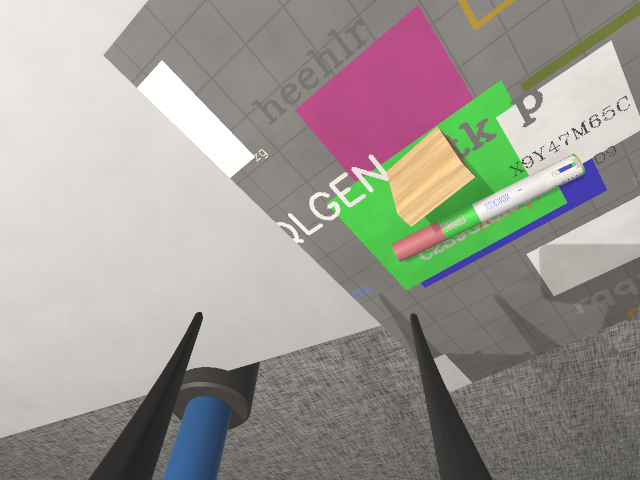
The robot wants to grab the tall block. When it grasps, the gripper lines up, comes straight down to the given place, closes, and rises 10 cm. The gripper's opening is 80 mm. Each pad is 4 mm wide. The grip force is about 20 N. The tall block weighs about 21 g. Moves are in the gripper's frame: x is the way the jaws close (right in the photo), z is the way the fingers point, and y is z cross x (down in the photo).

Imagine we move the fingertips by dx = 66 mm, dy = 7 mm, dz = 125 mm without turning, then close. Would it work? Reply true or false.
true

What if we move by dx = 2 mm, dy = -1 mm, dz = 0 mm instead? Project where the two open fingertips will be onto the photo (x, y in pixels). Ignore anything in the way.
[207, 313] and [415, 315]

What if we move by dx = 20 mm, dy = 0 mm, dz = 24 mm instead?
[262, 275] and [448, 276]

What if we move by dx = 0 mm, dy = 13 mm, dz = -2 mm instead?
[207, 343] and [407, 345]

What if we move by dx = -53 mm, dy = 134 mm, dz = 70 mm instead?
[191, 376] and [300, 377]

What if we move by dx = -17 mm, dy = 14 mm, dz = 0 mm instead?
[168, 339] and [364, 341]

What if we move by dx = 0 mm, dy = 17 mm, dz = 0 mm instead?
[210, 344] and [405, 346]

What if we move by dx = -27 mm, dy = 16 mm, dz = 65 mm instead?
[192, 248] and [337, 249]
